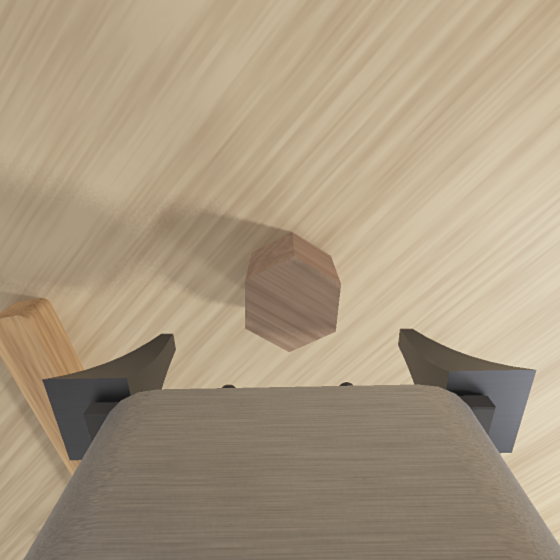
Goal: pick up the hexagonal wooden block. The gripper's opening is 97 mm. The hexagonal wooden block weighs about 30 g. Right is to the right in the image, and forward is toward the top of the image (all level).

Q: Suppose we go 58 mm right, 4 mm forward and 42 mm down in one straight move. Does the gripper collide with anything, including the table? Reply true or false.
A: true
